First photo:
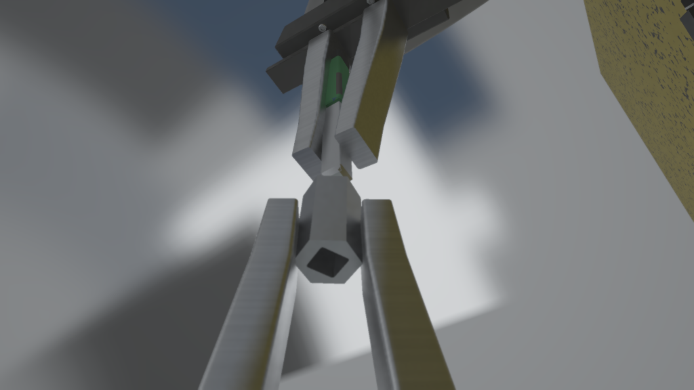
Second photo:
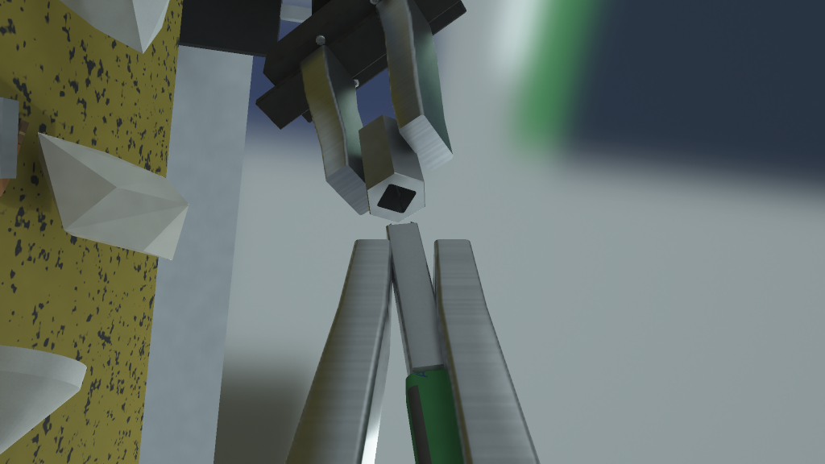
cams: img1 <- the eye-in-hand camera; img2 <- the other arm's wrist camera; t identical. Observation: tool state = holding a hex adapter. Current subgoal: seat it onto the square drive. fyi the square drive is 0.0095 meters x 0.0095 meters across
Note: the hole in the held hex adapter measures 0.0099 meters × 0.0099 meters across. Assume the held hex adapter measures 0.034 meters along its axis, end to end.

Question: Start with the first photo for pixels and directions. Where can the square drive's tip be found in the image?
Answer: (336, 179)
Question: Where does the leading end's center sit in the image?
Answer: (332, 196)
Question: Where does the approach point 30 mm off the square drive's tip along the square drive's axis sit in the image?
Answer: (337, 234)
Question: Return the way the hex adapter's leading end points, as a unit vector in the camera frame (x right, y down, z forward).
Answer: [0.01, -0.59, 0.80]
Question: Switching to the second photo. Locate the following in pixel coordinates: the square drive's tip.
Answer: (401, 232)
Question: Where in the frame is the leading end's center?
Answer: (396, 198)
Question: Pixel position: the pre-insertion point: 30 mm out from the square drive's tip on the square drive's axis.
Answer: (390, 177)
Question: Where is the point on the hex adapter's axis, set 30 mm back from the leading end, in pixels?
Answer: (386, 145)
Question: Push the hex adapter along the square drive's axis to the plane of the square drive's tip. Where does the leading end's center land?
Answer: (401, 224)
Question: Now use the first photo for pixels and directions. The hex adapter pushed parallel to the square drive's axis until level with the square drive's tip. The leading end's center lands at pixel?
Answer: (332, 174)
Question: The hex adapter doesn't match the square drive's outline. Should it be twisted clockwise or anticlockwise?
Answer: clockwise
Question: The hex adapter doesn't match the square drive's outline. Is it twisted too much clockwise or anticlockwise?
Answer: anticlockwise
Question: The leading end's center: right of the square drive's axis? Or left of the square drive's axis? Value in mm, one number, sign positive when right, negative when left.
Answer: -2
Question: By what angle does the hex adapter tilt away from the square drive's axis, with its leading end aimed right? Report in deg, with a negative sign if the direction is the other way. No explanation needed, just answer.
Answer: 2.0
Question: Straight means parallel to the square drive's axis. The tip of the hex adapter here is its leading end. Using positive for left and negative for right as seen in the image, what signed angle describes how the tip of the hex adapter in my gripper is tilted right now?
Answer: -2.0°
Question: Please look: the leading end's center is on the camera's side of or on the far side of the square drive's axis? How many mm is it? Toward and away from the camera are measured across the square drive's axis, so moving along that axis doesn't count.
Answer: camera's side, 2 mm
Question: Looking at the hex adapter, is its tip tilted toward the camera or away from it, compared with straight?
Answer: away
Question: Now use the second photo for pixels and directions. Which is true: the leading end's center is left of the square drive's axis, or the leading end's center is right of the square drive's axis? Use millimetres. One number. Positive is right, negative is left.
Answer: 1
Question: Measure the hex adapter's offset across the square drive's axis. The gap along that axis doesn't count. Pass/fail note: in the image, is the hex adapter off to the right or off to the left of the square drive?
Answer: Off to the right
